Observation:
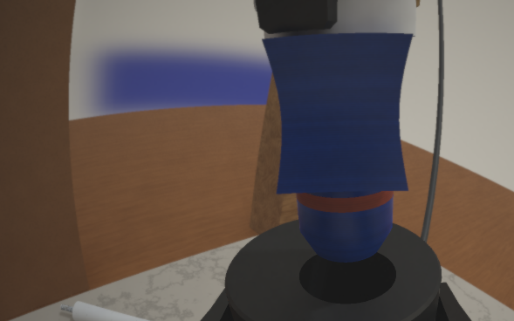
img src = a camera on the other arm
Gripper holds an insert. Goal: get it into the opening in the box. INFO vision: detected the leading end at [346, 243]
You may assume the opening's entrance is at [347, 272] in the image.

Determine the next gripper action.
It's lined up and straight, so guide it straight in.
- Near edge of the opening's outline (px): [348, 303]
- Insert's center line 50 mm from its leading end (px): [340, 66]
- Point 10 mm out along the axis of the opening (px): [346, 244]
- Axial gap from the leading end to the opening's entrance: 1.04 cm
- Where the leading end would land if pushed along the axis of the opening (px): [347, 272]
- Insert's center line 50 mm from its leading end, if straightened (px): [340, 66]
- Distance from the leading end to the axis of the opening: 0.00 cm
